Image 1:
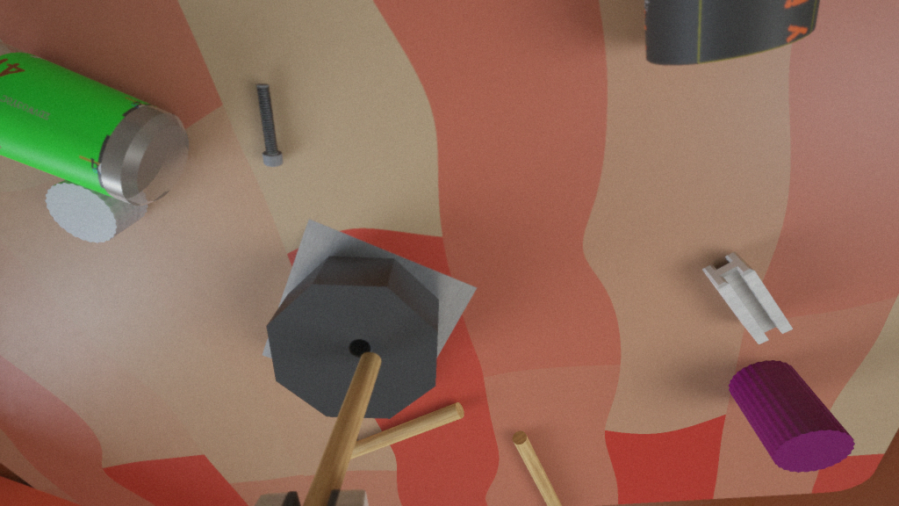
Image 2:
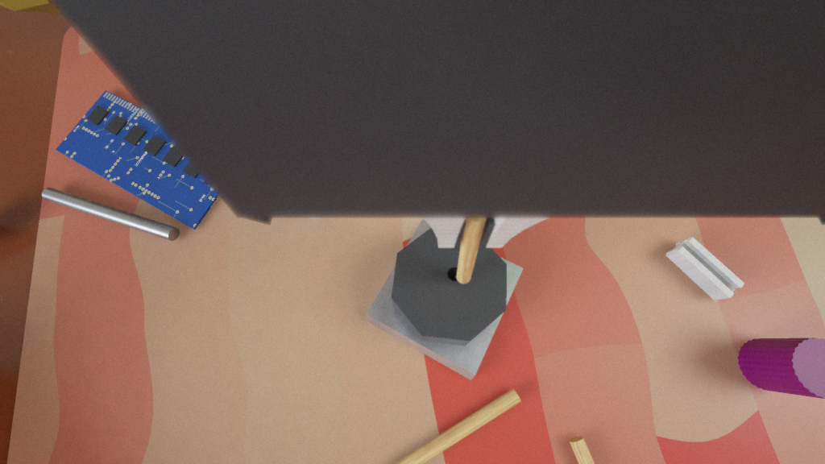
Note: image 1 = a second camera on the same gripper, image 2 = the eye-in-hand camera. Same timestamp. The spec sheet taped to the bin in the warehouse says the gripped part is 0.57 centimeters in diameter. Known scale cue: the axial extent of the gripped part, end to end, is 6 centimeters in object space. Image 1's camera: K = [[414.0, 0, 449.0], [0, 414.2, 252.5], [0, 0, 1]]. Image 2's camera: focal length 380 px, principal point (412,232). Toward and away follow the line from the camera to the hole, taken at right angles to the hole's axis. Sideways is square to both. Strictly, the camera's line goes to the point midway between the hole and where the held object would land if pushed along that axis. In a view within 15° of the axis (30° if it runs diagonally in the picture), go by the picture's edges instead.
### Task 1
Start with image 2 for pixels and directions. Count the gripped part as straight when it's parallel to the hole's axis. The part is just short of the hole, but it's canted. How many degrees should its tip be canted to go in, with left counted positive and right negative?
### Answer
+4°
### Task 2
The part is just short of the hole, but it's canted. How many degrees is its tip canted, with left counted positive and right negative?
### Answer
-4°
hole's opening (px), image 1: (360,348)
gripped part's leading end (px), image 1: (370,360)
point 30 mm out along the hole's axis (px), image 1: (333,438)
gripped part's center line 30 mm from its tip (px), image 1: (337,455)
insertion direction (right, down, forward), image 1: [0.00, -0.43, 0.90]
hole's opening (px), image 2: (454,273)
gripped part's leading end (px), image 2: (463,276)
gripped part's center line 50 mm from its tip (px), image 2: (473,227)
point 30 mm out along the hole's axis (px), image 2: (463,248)
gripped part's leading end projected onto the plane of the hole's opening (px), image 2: (462,278)
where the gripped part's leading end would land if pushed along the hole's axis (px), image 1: (372,354)
